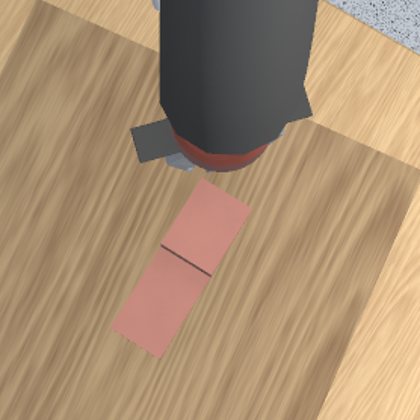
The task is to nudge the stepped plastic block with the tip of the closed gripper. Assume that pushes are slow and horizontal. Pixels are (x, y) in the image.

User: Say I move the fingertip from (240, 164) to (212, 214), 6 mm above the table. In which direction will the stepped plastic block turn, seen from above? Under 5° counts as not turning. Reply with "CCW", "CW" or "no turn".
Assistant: no turn
